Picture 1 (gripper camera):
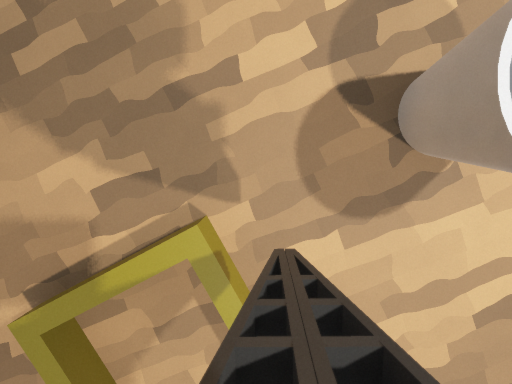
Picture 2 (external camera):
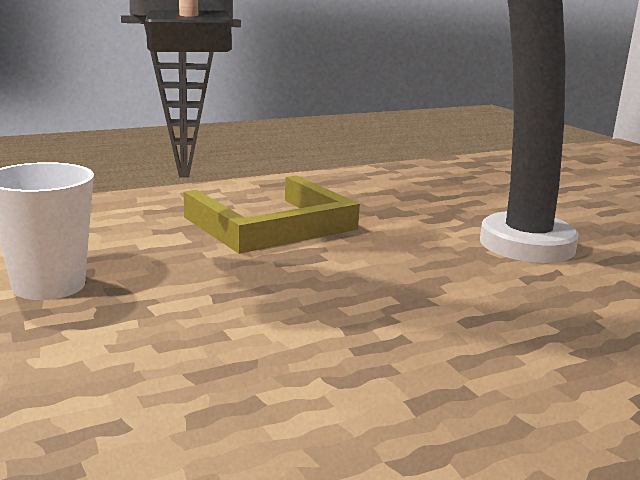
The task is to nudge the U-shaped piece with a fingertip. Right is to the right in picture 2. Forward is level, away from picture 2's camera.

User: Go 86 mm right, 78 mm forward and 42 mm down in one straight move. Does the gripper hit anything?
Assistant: No.
